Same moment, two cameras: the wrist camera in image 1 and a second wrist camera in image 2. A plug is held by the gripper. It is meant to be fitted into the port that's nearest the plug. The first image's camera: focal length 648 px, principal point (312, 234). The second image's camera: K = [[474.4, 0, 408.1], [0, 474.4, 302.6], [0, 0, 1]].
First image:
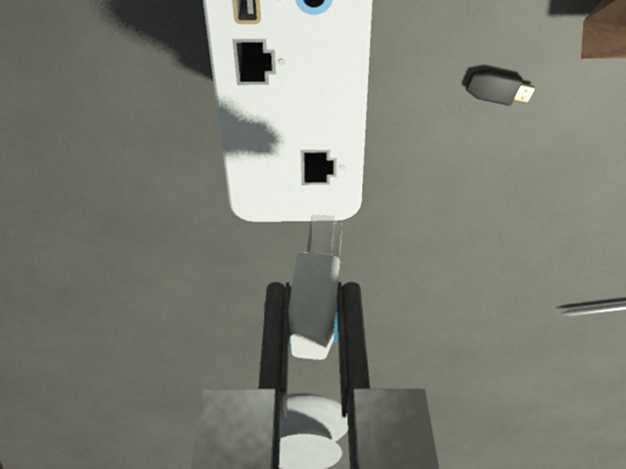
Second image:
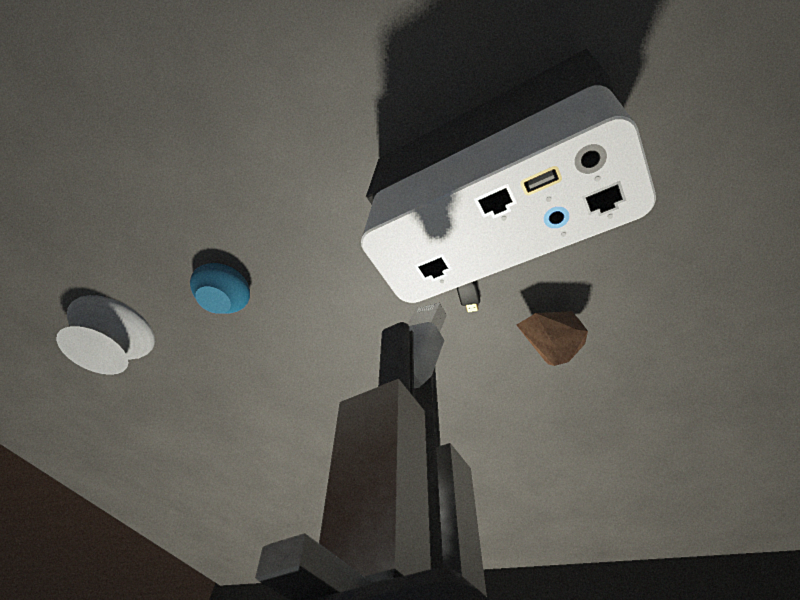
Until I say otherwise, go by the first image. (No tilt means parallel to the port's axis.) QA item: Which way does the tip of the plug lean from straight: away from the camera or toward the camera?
The tip leans 11° toward the camera.
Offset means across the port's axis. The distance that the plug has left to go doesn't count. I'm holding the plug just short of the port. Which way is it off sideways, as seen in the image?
Right.
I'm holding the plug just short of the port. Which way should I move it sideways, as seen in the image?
Left.
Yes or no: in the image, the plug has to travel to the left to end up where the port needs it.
Yes
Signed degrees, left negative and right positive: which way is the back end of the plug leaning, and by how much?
-7°
